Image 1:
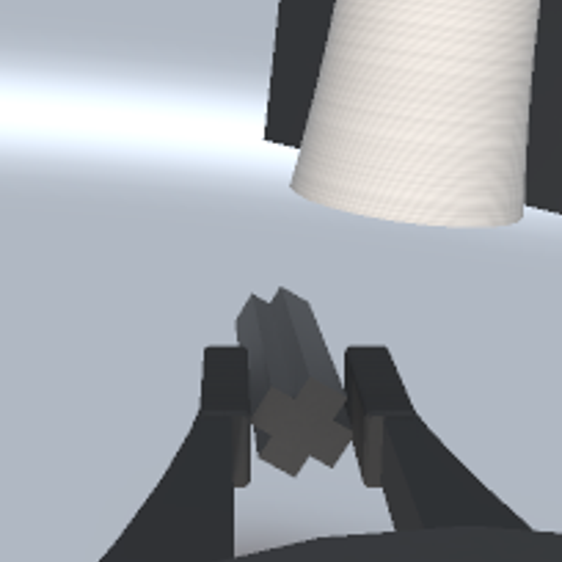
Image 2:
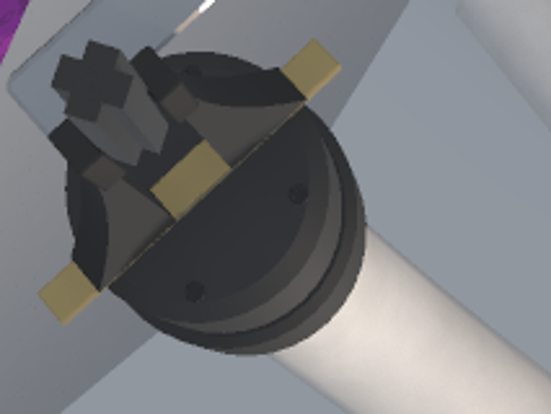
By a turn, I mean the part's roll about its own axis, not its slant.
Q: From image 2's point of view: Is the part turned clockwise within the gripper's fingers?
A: No
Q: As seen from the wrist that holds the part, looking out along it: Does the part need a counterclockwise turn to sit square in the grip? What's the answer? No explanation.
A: Yes
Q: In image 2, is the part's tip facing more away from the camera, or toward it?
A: Toward
